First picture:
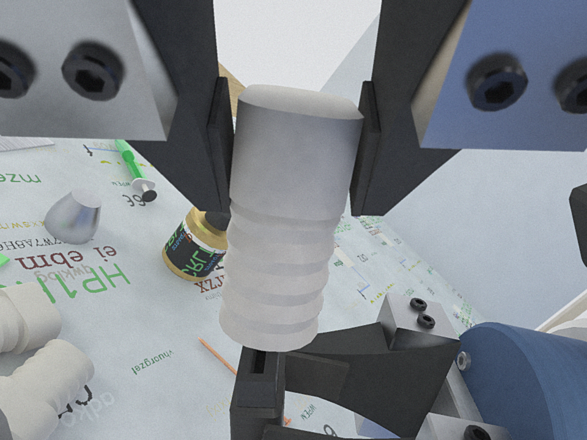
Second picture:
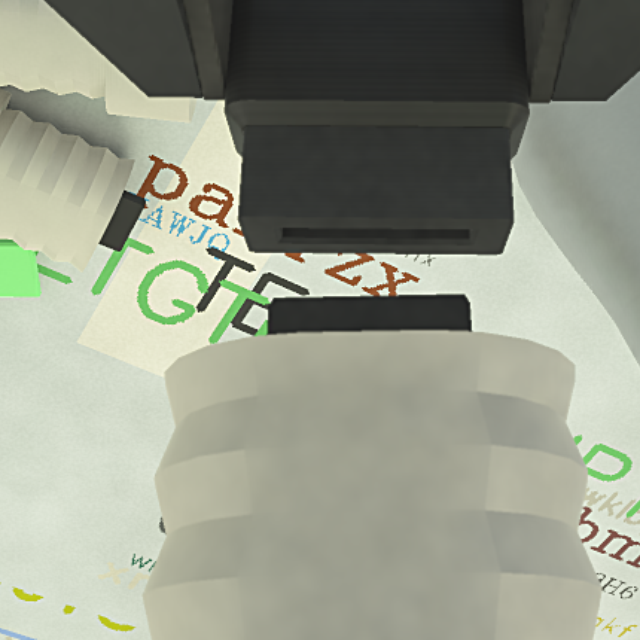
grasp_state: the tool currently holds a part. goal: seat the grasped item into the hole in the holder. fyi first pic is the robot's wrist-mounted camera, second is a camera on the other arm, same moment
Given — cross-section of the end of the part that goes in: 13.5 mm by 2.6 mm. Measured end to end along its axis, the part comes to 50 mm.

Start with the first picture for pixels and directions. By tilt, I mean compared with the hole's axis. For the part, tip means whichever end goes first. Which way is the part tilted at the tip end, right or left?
Left
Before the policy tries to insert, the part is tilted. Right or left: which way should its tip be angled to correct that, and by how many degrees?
Right, 7 degrees
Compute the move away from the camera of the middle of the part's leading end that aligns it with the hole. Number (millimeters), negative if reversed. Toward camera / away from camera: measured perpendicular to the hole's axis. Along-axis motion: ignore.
-0.3
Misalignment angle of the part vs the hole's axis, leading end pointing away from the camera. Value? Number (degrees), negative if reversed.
2
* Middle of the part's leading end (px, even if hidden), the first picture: (266, 330)
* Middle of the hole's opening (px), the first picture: (259, 350)
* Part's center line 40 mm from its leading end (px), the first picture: (292, 154)
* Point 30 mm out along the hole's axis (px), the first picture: (259, 227)
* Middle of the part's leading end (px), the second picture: (369, 302)
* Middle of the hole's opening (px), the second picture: (375, 236)
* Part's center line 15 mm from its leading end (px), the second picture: (372, 537)
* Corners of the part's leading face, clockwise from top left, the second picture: (273, 297), (464, 293), (462, 307), (277, 311)
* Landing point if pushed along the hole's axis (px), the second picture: (370, 229)
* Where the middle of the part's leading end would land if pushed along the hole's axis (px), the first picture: (266, 349)
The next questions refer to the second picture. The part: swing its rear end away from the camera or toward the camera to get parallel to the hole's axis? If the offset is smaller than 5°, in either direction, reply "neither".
Away
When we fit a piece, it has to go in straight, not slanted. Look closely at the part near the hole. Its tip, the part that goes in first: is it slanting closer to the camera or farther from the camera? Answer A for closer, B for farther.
B
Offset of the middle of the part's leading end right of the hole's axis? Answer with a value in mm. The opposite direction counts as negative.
-0.4
